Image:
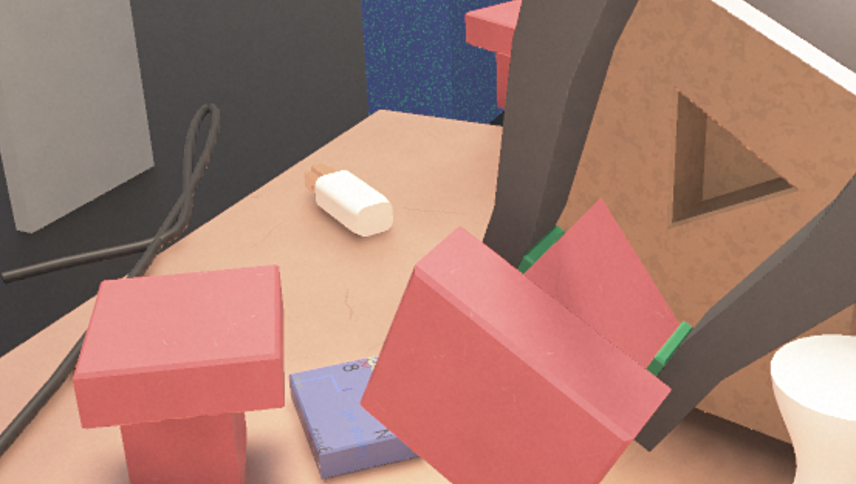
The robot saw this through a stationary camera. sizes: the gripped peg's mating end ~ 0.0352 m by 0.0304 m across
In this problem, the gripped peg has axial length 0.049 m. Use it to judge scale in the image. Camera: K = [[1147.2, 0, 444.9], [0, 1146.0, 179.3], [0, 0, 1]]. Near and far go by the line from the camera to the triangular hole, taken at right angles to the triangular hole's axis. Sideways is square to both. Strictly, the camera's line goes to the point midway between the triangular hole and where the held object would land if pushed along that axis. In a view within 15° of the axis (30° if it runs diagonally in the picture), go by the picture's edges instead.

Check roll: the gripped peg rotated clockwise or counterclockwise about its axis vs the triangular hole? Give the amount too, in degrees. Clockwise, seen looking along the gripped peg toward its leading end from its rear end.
28 degrees clockwise

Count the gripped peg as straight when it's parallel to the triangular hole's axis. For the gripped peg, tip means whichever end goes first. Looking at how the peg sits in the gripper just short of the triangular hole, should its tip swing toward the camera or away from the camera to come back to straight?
Its tip should swing 5° away from the camera.

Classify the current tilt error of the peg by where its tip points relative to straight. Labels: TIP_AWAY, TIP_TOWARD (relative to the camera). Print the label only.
TIP_TOWARD

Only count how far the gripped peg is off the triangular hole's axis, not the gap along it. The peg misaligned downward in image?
Yes

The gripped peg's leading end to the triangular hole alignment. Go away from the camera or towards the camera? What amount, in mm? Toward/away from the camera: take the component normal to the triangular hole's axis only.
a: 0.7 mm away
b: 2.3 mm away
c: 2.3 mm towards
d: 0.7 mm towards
b

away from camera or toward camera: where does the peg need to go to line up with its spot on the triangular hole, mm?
away from camera, 2.3 mm
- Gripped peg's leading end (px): (610, 279)
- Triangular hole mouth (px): (711, 169)
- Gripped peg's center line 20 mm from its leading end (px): (561, 332)
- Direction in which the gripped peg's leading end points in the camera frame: [0.59, -0.48, 0.65]

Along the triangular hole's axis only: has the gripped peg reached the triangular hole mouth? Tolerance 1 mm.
No
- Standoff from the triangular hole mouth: 58.6 mm
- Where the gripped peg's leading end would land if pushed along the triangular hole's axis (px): (734, 186)
